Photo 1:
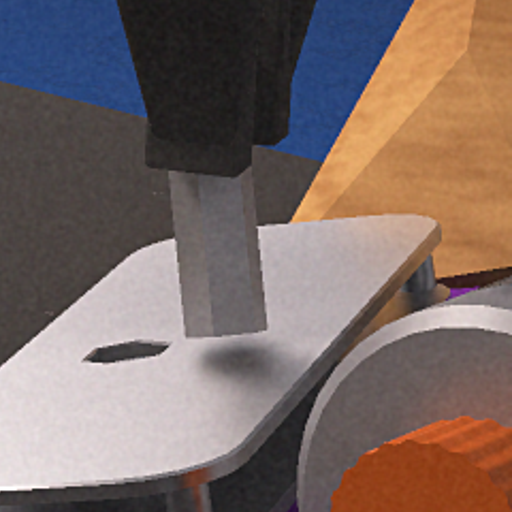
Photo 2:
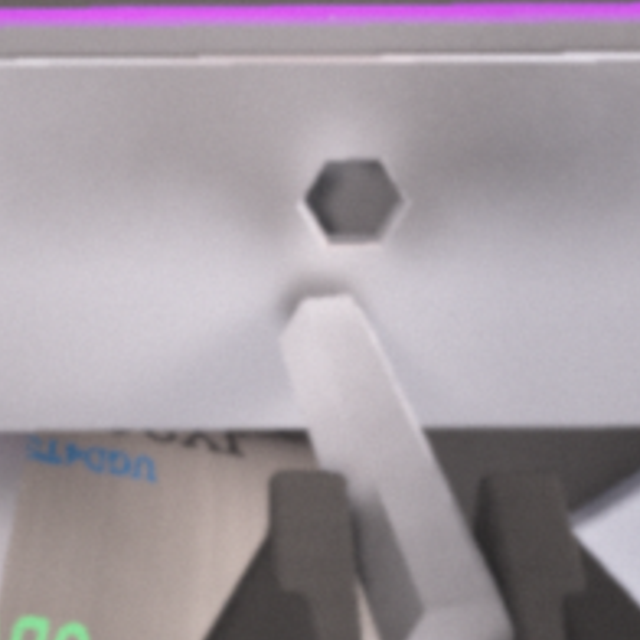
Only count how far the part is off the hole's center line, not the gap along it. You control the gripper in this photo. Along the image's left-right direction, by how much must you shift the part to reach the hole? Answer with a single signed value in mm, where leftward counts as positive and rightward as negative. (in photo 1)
+12.5 mm
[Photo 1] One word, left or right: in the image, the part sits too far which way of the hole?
right
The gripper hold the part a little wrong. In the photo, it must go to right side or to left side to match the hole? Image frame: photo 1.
Left side
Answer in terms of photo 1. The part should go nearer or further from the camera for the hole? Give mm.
Further, 7.1 mm.
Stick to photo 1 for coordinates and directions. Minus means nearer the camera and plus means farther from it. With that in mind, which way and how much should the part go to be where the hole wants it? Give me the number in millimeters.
+7.1 mm
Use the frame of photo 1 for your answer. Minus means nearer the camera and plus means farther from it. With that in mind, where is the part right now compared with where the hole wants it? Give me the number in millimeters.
-7.1 mm
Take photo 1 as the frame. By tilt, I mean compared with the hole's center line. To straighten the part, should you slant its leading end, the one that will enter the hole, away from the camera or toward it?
away
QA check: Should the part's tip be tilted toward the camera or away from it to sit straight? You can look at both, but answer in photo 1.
The tip should be tilted 10° away from the camera.
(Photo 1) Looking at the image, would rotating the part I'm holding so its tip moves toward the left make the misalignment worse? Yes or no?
Yes
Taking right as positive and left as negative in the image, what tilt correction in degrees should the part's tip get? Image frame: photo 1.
4°
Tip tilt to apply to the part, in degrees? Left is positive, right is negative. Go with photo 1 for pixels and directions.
-4°
